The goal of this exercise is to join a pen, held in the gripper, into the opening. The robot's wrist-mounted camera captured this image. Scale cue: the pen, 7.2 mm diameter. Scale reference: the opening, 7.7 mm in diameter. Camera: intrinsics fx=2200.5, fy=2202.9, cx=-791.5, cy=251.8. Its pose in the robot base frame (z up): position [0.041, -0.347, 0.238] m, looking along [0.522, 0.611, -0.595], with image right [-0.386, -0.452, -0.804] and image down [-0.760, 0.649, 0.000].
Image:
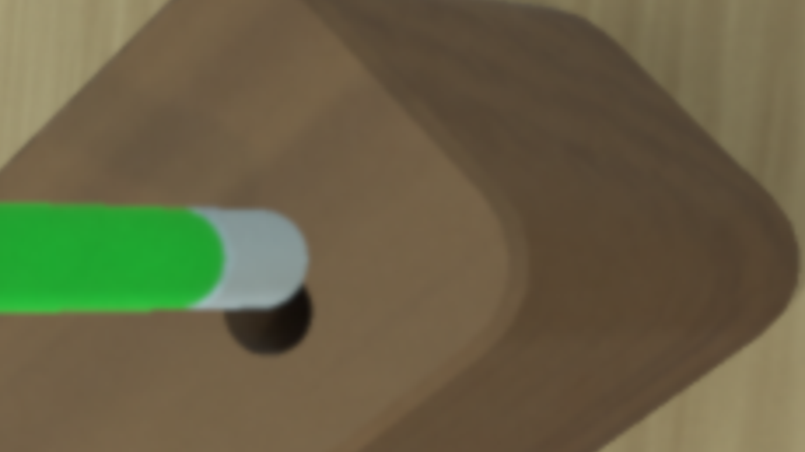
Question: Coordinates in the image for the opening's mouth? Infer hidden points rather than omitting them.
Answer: (267, 310)

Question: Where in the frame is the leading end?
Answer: (266, 258)

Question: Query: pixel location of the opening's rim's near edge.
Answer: (312, 309)

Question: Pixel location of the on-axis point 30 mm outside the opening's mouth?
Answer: (62, 316)

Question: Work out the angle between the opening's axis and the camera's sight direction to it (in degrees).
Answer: 27.8°

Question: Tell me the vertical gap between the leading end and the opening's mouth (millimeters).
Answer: 20 mm

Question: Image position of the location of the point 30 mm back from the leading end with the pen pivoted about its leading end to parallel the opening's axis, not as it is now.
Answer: (33, 259)

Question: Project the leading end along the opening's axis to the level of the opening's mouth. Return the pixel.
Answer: (393, 258)

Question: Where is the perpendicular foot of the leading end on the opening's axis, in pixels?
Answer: (138, 314)

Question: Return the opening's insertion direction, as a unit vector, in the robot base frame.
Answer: [0.00, 0.00, -1.00]

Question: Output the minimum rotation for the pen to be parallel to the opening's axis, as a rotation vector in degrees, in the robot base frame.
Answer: [0, 0, 0]

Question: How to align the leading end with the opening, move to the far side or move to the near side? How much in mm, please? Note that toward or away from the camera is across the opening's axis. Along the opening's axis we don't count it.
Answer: Far side, 10 mm

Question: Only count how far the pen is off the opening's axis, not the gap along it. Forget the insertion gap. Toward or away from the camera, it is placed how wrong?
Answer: Too much toward the camera

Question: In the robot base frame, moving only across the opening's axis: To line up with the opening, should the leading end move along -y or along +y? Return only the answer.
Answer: +y

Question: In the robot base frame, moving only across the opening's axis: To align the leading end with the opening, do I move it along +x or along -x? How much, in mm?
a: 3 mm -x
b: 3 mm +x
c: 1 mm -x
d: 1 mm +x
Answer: b

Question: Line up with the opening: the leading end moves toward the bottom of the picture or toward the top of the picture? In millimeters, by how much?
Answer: Down, 4 mm

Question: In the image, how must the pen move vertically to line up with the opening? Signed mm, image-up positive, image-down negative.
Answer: -4 mm

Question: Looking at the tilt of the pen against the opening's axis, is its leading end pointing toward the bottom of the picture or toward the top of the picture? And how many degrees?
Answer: Down, 0.3°

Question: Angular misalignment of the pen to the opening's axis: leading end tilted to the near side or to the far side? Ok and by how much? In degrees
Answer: Far side, 0.1°
